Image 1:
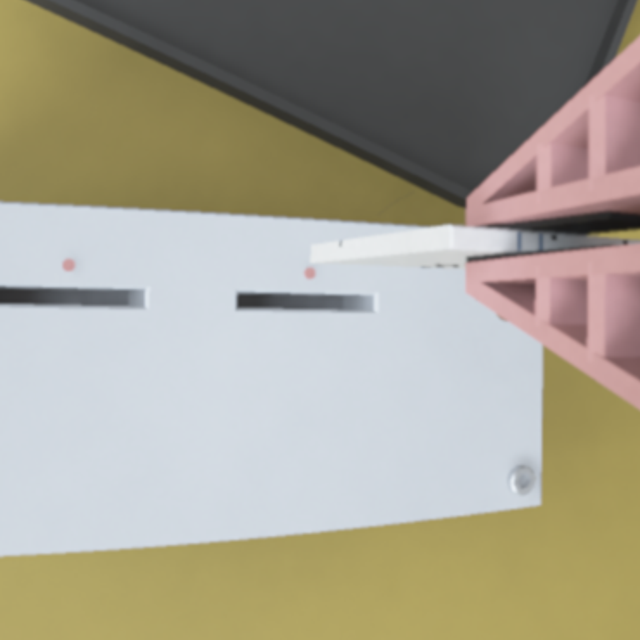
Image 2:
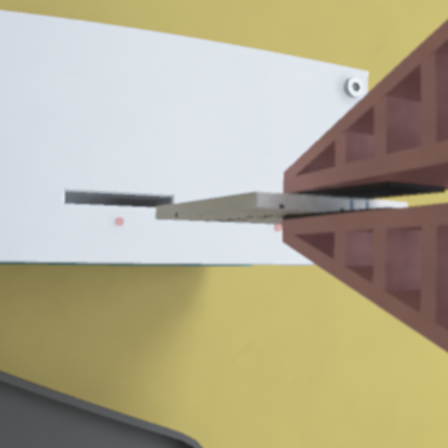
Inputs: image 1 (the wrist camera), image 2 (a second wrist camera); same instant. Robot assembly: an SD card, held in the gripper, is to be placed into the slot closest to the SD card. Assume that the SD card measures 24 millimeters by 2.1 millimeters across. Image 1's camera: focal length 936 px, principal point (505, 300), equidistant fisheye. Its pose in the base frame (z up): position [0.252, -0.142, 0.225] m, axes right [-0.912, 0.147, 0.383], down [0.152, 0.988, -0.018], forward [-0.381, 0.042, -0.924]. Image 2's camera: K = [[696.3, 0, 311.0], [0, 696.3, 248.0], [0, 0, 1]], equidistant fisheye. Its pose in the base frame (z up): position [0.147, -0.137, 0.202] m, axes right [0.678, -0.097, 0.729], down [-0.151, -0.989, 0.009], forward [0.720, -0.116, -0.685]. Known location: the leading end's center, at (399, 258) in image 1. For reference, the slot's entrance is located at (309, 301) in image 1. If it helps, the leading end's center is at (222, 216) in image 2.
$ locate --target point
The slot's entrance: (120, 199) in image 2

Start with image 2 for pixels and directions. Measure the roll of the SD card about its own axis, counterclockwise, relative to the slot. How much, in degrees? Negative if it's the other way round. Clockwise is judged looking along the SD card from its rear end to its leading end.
0.0
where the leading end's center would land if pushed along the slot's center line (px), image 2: (140, 222)
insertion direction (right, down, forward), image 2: [-0.56, 0.00, 0.83]
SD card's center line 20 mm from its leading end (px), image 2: (287, 209)
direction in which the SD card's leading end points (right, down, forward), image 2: [-0.57, 0.00, 0.82]

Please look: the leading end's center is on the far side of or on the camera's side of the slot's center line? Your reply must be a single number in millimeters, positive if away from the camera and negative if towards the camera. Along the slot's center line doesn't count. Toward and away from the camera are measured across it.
+4.0

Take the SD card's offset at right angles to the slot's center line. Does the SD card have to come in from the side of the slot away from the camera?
Yes
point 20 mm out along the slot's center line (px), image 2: (153, 193)
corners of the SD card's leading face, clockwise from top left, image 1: (310, 245), (480, 254), (480, 270), (310, 263)
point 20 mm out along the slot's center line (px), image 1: (363, 299)

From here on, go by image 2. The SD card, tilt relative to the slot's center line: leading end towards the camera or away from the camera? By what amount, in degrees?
0.6° towards

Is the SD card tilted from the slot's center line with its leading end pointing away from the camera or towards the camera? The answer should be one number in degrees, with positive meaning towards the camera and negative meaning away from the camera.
+0.6
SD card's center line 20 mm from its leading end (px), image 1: (488, 250)
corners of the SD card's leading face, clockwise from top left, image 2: (155, 206), (283, 213), (283, 225), (154, 219)
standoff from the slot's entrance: 39.5 mm
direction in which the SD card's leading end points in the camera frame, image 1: [-0.57, 0.00, 0.82]
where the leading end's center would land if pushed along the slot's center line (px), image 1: (282, 271)
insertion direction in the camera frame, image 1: [-0.58, 0.01, 0.82]

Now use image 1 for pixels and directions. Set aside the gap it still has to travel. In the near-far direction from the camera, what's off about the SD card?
It's too near the camera.

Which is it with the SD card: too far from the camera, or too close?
Too close to the camera, 4.4 mm.
